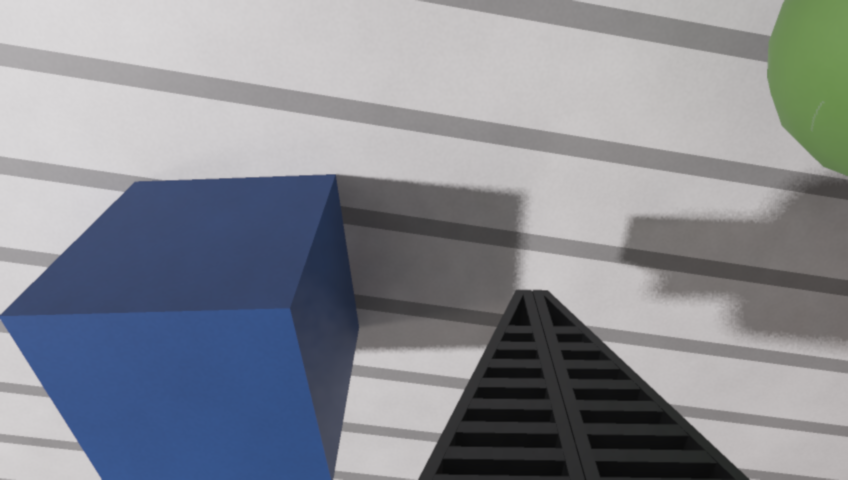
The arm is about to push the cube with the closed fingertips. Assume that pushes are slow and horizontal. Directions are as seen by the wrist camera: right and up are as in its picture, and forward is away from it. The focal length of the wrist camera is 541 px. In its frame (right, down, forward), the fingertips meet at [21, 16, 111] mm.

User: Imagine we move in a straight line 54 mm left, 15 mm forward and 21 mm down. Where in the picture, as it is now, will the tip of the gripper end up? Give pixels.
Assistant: [283, 396]

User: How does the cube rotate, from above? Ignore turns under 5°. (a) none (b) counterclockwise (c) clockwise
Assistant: c
